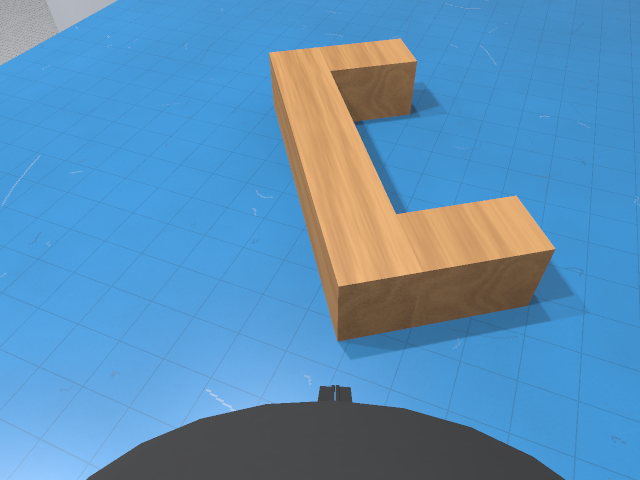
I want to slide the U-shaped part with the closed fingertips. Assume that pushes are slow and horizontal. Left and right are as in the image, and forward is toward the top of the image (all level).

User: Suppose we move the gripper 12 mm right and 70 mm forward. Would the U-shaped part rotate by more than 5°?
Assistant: No
